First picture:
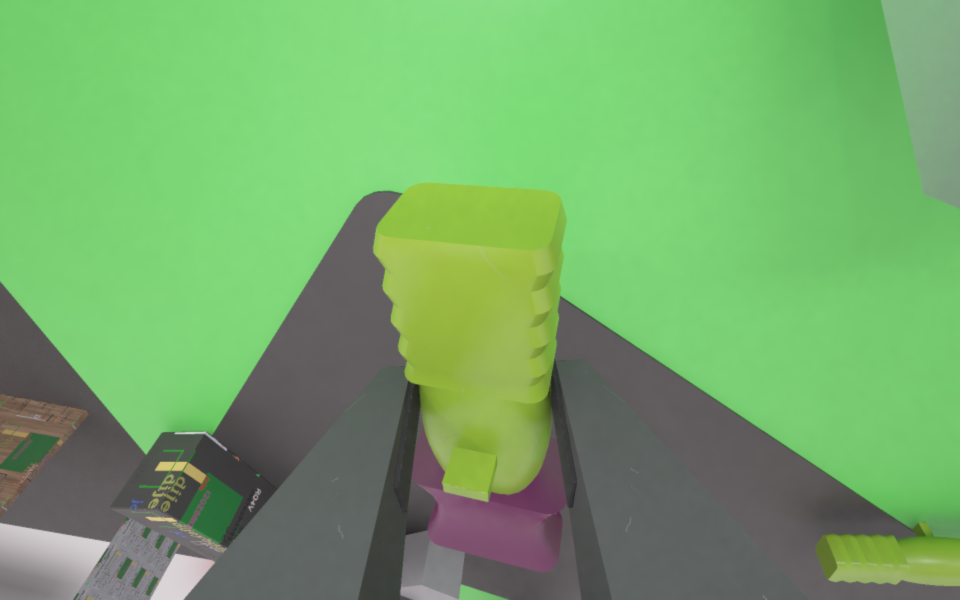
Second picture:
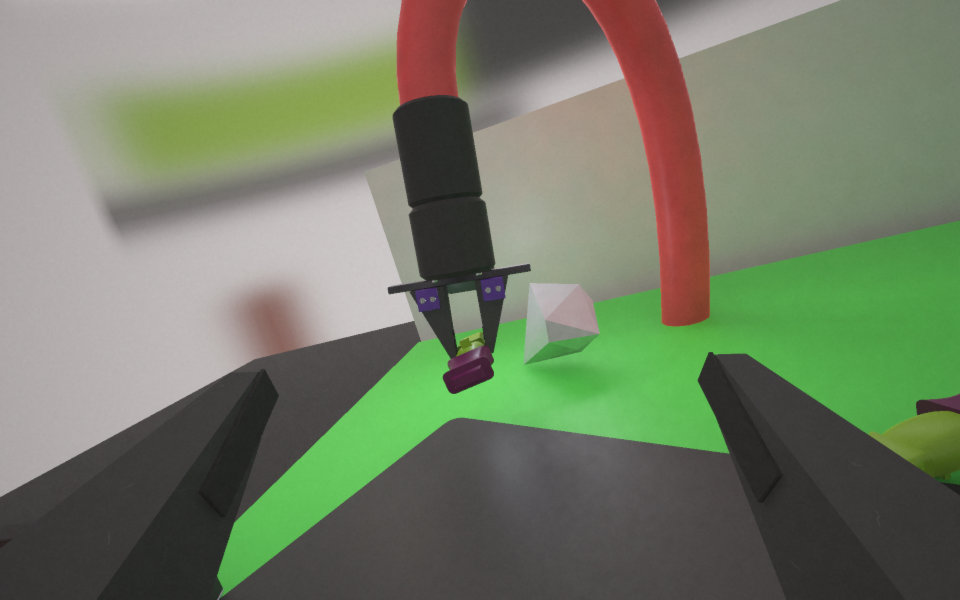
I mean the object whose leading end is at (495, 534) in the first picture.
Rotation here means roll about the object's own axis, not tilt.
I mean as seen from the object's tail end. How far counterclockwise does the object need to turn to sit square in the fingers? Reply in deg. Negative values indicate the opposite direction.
14.7
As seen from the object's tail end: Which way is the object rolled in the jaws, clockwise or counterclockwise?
Clockwise
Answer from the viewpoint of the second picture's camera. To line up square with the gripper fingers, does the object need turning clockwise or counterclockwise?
Clockwise
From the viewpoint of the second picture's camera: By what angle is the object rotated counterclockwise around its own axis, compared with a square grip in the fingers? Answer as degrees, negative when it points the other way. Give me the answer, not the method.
14.7
